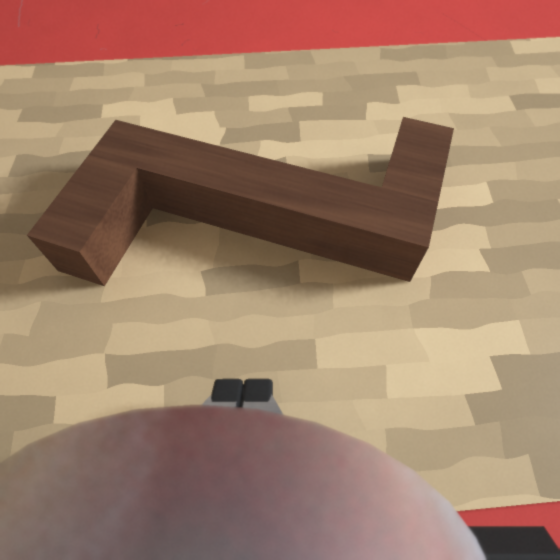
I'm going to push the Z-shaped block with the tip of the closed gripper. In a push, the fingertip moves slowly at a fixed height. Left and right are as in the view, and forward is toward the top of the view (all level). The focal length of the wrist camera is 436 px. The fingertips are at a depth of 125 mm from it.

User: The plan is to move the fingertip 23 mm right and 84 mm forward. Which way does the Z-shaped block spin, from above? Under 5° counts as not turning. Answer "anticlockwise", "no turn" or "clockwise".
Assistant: anticlockwise
